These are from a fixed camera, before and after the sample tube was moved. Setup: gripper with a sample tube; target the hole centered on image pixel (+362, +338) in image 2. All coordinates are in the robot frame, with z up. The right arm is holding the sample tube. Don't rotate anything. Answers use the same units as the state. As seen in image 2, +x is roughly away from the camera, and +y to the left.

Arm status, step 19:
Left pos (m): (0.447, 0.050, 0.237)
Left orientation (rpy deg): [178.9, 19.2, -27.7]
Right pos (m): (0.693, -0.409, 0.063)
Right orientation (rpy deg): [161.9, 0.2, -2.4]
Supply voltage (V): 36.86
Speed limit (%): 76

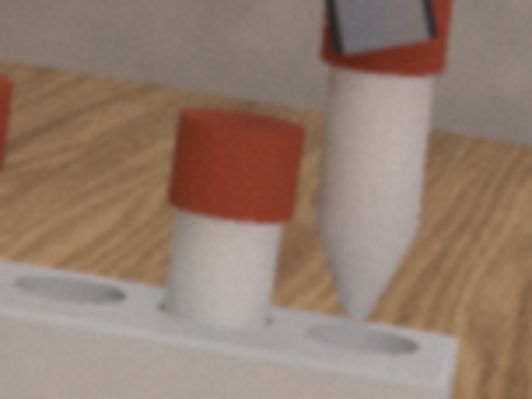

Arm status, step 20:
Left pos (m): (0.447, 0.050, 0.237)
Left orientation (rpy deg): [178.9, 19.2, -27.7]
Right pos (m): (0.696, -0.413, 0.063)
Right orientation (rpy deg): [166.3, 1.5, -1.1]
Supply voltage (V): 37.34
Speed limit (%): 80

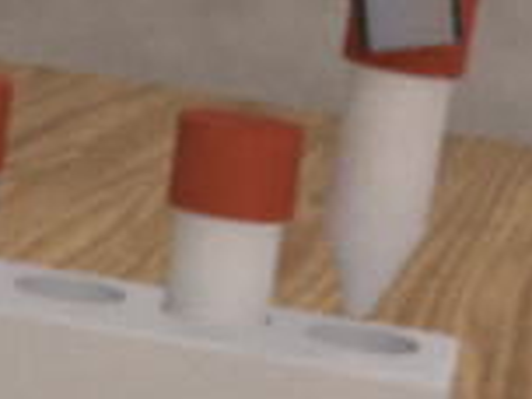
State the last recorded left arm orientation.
[178.9, 19.2, -27.7]
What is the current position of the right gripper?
(0.696, -0.413, 0.063)
